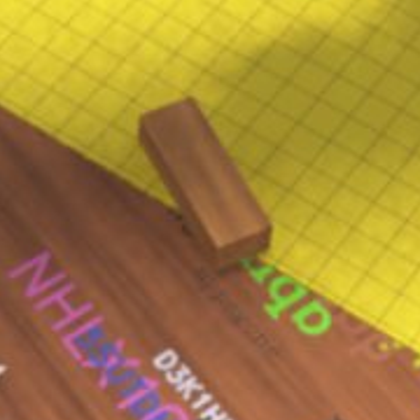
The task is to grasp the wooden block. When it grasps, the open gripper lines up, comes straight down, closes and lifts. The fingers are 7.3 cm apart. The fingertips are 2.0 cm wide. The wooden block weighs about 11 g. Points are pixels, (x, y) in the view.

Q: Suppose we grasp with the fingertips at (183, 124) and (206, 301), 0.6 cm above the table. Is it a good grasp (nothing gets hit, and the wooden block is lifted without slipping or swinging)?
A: No
